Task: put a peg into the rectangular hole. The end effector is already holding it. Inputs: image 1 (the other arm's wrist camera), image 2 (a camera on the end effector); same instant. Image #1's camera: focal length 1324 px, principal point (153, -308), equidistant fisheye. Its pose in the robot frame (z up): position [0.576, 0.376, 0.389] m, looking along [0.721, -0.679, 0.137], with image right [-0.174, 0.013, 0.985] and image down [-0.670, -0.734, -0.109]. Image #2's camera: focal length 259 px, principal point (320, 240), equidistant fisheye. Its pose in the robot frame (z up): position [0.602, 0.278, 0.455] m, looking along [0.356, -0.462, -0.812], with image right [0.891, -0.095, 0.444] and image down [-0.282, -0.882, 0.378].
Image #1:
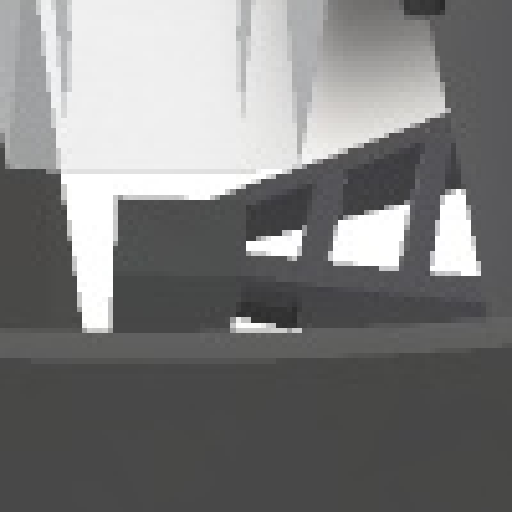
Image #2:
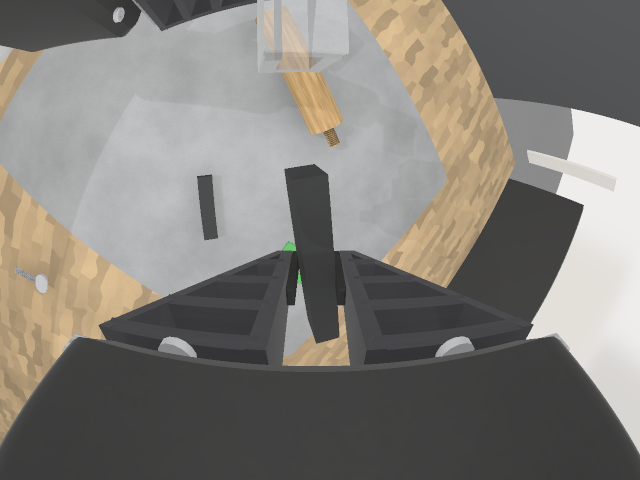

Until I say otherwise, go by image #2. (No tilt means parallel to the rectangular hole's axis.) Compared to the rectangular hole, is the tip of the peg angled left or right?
Left.
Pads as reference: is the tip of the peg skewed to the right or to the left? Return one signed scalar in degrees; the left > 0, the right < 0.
6
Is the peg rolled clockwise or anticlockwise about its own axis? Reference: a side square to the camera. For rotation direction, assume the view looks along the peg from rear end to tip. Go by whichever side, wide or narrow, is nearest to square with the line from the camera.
clockwise
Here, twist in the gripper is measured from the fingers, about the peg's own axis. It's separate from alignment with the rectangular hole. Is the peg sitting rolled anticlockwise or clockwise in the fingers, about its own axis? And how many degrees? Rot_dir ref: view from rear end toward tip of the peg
15° clockwise
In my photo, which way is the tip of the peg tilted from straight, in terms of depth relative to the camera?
Toward the camera
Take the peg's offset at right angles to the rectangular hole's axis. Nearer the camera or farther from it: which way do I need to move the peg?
Farther from it.
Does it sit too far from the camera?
No.
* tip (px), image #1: (180, 236)
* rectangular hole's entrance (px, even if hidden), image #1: (153, 79)
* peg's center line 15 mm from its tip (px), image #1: (171, 295)
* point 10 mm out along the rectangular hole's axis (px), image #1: (153, 150)
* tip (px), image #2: (304, 171)
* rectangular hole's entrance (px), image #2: (297, 63)
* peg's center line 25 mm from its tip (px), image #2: (315, 263)
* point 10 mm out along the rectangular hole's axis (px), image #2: (298, 105)
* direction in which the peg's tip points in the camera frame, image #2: [-0.09, -0.87, -0.49]
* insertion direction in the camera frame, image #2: [-0.03, -0.90, -0.43]
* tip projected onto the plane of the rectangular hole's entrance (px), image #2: (300, 61)
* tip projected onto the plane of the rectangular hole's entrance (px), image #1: (186, 78)
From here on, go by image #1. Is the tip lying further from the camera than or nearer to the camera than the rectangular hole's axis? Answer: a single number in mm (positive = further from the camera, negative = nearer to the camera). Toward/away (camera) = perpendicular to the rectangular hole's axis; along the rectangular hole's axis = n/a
0.2
